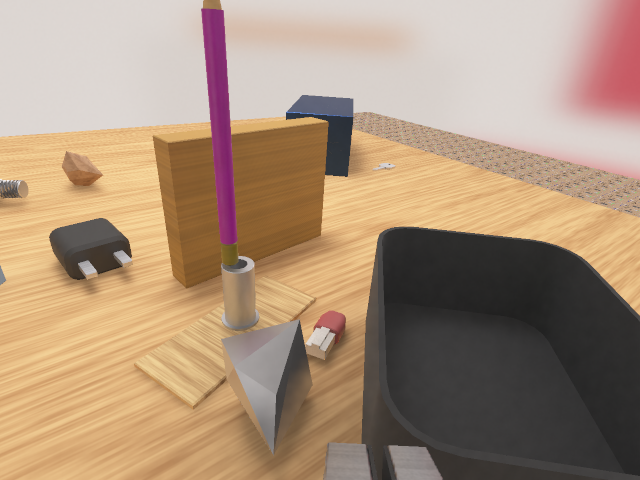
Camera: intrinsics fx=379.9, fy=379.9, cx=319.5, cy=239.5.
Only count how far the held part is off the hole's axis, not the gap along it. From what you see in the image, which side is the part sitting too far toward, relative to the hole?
The left
